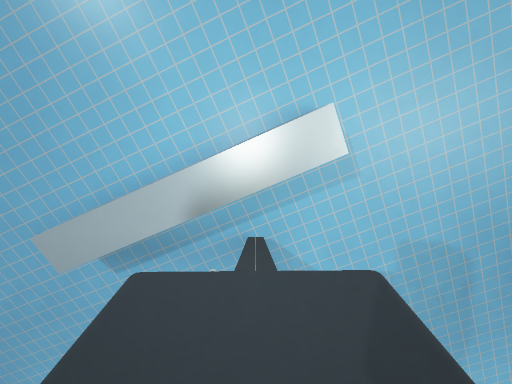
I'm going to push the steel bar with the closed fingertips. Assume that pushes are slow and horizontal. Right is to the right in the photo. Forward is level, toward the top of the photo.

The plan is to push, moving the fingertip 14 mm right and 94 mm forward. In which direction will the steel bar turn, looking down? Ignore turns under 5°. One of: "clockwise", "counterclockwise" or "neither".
counterclockwise
